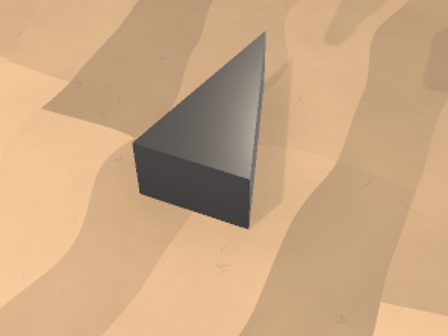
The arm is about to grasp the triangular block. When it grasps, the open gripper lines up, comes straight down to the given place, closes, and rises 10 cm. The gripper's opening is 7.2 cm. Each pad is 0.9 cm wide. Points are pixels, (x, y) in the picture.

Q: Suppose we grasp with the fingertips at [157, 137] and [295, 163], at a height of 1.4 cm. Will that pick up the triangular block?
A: Yes
